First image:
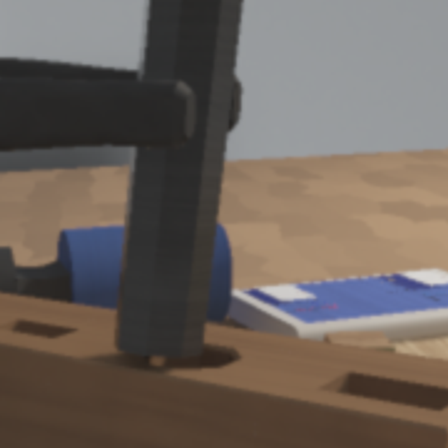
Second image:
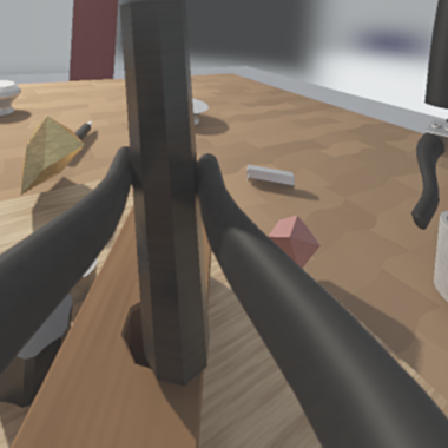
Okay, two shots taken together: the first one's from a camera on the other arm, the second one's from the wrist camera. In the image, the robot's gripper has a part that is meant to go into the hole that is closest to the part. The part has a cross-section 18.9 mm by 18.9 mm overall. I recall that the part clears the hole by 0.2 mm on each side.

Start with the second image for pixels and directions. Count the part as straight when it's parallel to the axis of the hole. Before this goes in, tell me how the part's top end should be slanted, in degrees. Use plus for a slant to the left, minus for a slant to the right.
-8°
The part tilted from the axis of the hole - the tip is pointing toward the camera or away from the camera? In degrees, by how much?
toward, 1°
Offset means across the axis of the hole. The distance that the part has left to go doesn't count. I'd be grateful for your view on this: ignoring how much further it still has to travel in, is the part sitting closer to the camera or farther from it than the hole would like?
closer
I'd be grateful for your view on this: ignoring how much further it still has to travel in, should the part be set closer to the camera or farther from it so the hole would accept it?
farther
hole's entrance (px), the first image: [192, 355]
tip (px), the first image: [157, 349]
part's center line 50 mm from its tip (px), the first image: [181, 112]
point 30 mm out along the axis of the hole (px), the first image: [196, 221]
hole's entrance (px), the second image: [156, 329]
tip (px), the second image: [177, 344]
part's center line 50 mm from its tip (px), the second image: [165, 180]
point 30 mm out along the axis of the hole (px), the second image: [162, 240]
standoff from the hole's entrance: 2.6 mm
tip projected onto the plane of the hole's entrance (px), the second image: [176, 352]
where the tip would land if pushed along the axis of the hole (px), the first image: [157, 360]
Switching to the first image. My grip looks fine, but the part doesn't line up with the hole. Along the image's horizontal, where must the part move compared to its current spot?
To the right of it.
